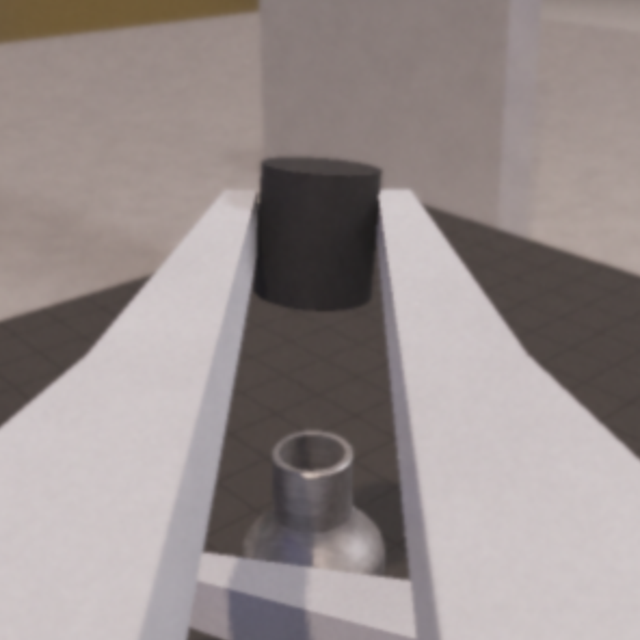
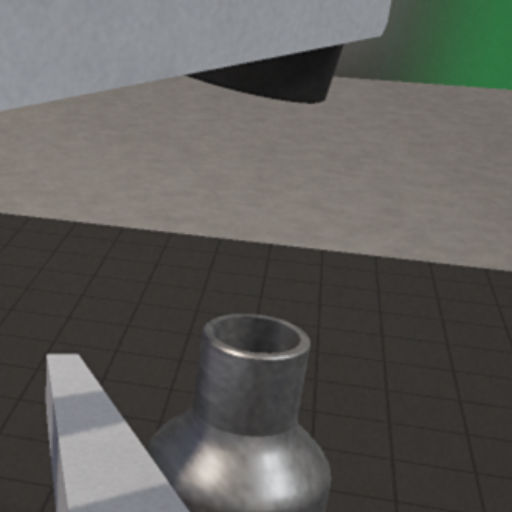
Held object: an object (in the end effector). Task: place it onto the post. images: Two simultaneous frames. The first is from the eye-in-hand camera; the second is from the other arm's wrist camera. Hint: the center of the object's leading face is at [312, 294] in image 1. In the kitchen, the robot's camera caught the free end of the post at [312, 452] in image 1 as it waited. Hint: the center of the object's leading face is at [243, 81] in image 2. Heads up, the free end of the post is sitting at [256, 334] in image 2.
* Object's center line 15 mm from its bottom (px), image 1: [319, 201]
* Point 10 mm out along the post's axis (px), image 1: [311, 402]
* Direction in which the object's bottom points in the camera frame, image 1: [-0.08, 0.98, 0.18]
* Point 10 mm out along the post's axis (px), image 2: [266, 264]
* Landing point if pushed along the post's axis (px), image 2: [210, 348]
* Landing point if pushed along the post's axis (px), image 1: [313, 479]
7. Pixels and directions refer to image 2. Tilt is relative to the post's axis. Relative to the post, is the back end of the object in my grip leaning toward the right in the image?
Yes
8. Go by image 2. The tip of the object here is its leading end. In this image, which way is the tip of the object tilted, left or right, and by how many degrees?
Left, 9 degrees
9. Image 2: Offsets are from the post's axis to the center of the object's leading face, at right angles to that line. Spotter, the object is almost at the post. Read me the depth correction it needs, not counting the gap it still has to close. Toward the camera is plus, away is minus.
-6.4 mm
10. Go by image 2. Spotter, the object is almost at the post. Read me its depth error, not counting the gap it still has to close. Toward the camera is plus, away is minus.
+6.4 mm
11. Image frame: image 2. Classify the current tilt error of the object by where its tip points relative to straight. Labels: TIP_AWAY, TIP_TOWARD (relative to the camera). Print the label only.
TIP_TOWARD
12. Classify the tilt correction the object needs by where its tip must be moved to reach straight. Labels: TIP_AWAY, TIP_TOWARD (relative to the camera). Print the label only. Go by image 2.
TIP_AWAY
